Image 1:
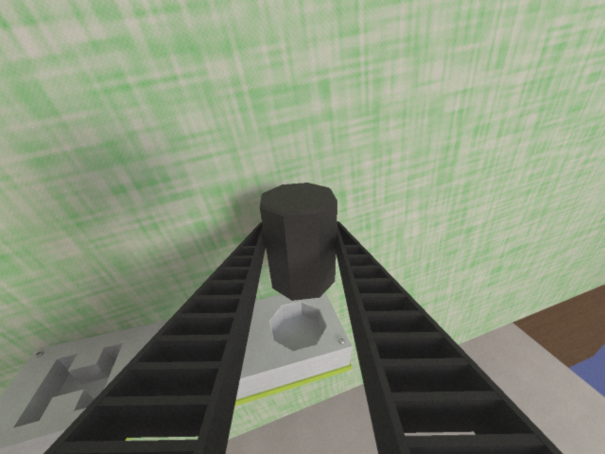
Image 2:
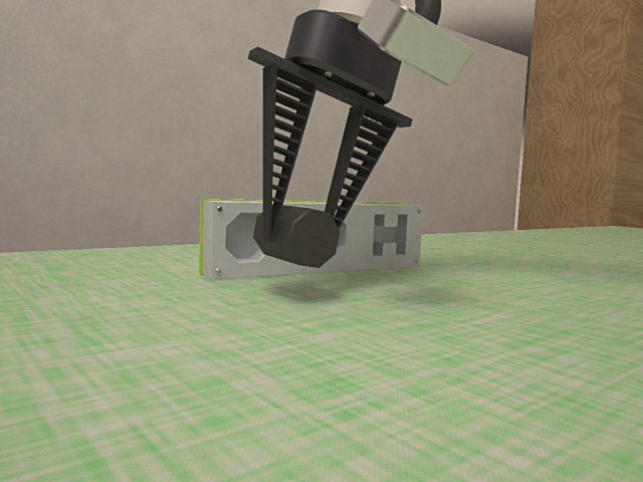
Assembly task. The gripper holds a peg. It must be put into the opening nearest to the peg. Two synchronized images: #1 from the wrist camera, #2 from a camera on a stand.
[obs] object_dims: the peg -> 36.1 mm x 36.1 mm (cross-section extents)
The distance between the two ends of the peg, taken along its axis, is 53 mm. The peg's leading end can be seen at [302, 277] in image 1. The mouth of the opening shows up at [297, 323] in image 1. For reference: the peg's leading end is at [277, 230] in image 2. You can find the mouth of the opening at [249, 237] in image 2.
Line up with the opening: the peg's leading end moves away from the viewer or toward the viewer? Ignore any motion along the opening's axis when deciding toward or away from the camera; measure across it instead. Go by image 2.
away
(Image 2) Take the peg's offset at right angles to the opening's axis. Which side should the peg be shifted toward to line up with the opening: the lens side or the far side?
the far side
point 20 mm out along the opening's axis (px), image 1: [296, 304]
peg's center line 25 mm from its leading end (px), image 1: [300, 243]
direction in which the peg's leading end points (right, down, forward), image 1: [0.05, 0.86, 0.51]
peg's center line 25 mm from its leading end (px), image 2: [294, 234]
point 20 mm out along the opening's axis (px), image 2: [259, 240]
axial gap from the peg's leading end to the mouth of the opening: 54.9 mm
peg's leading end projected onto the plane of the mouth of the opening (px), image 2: [247, 224]
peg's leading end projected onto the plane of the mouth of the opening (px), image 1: [304, 335]
